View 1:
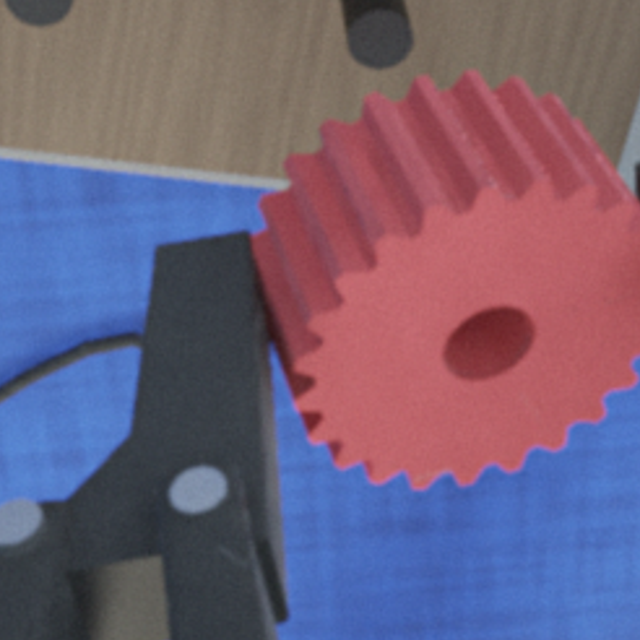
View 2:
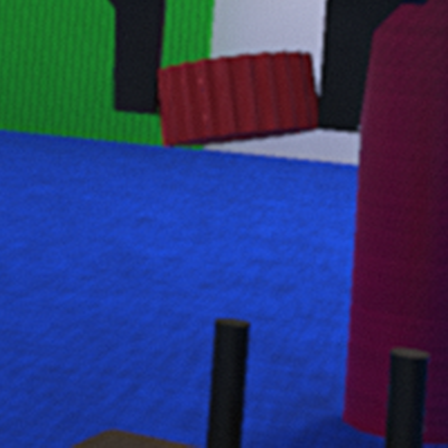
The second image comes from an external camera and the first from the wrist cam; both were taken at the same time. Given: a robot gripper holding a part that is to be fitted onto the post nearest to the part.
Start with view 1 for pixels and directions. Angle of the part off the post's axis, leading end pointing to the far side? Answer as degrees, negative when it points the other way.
-8
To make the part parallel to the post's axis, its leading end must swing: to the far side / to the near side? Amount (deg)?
8° to the far side
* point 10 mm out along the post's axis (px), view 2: (235, 279)
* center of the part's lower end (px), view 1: (426, 226)
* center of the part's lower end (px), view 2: (242, 137)
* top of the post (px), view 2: (232, 321)
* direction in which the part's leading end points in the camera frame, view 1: [-0.30, -0.54, 0.79]
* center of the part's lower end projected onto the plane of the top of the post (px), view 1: (384, 32)
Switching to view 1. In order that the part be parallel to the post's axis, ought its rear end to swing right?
no
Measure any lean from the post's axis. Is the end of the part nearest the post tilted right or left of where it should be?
left
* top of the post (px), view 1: (380, 40)
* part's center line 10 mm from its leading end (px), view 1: (460, 289)
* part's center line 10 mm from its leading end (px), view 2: (237, 96)
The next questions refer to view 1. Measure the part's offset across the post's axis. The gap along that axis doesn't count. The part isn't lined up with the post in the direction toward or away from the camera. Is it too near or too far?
Too near
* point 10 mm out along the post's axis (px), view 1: (388, 77)
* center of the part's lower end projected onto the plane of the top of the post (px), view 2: (229, 322)
